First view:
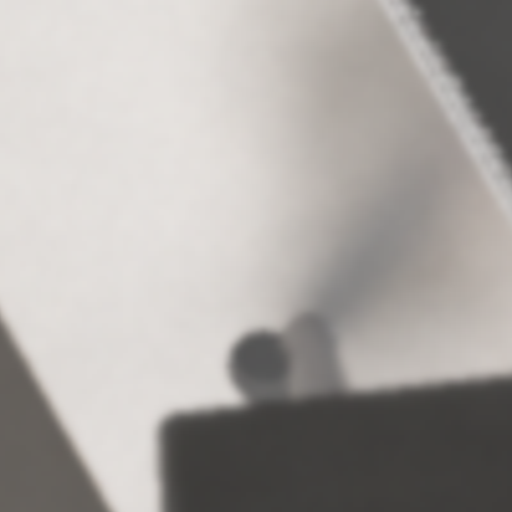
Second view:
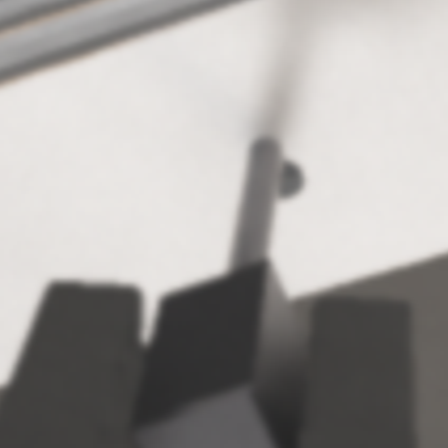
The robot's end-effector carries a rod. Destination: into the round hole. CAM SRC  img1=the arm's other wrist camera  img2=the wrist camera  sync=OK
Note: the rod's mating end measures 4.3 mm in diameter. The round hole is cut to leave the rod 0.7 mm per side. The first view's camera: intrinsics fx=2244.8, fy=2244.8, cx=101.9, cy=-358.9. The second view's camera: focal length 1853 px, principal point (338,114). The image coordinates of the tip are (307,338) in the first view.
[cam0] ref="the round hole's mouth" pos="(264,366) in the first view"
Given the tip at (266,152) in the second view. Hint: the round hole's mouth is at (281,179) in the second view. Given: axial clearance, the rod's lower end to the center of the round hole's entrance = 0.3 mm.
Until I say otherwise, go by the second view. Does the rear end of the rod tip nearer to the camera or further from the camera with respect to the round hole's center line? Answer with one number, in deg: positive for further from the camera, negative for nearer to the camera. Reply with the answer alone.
-6
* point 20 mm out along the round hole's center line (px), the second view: (263,267)
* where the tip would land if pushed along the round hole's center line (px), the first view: (307,337)
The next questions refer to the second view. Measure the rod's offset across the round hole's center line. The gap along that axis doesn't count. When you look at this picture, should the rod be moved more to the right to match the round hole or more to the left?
right
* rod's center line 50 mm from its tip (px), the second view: (232,357)
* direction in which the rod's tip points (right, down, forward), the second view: [0.03, -0.36, 0.93]
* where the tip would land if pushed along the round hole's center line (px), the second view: (266,151)
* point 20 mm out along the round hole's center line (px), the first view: (254,455)
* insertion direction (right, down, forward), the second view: [0.07, -0.44, 0.89]
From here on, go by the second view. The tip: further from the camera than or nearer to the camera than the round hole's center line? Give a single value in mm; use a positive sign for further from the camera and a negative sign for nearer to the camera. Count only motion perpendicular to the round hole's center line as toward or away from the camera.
-3.2
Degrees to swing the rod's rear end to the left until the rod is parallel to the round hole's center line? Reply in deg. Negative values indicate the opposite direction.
+1
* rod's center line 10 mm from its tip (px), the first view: (320,382)
